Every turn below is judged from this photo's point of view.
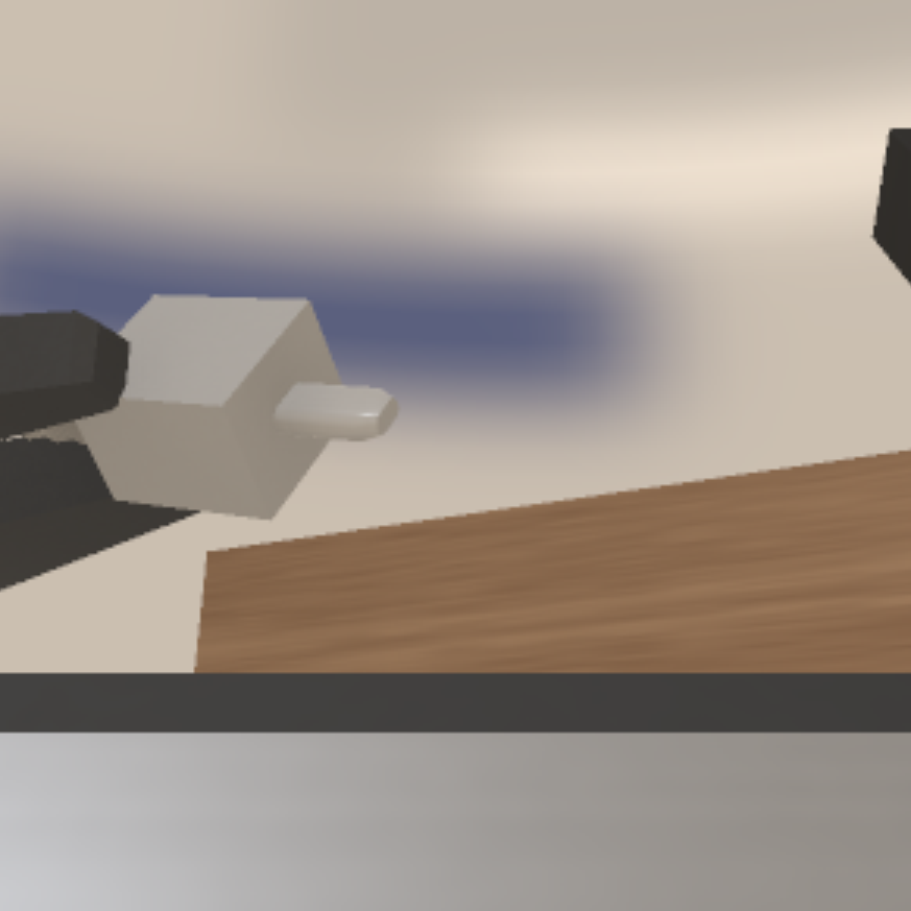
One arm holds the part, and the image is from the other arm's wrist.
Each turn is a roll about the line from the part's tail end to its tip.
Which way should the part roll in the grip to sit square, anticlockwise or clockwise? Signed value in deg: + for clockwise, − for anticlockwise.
-30.3
